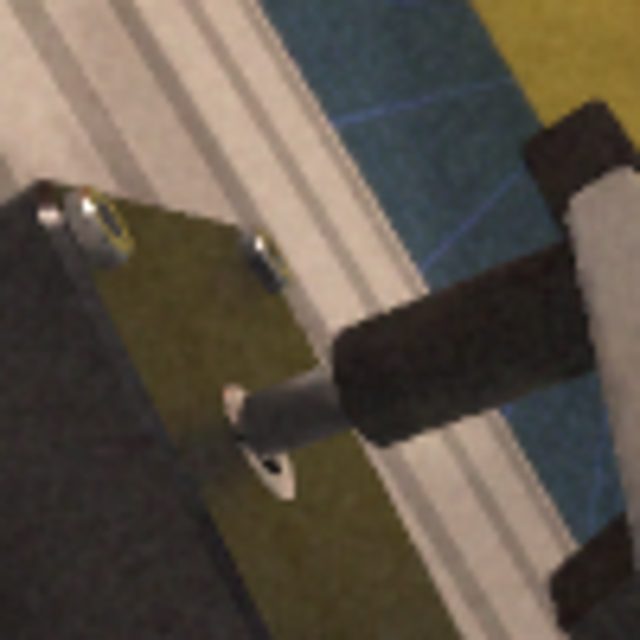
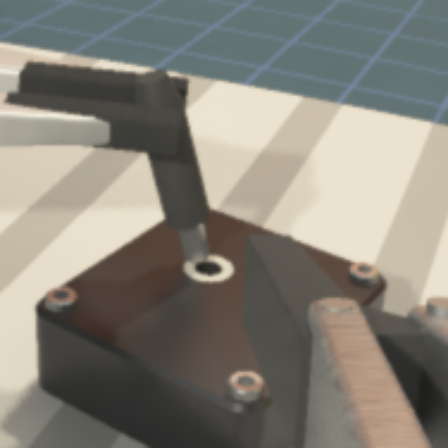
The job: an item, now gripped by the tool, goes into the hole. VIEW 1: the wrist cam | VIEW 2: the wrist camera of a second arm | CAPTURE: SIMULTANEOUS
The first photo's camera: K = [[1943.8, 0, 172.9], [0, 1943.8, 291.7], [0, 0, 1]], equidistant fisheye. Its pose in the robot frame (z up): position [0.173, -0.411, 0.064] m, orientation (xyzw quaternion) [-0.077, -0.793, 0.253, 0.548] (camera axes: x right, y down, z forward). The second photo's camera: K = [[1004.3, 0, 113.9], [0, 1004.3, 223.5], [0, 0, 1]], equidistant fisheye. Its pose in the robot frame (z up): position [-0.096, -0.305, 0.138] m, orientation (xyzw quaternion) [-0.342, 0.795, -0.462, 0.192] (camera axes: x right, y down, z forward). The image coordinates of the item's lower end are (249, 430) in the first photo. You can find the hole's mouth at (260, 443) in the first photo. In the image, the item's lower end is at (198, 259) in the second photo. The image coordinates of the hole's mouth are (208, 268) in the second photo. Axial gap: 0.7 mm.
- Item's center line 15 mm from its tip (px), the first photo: (408, 370)
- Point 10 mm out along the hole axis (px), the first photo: (363, 385)
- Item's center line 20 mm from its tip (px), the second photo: (178, 180)
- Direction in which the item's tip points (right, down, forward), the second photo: [0.25, 0.84, 0.48]
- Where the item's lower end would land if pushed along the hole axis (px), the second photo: (198, 261)
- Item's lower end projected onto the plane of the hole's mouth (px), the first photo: (243, 434)
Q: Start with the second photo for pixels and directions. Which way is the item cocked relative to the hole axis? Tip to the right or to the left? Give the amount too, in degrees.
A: Right, 15 degrees
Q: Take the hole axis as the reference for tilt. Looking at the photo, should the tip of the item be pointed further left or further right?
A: It should be pointed further left.
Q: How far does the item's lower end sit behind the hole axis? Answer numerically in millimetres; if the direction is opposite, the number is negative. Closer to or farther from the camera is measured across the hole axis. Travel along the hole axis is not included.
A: 3
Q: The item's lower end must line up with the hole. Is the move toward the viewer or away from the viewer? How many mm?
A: Toward, 3 mm
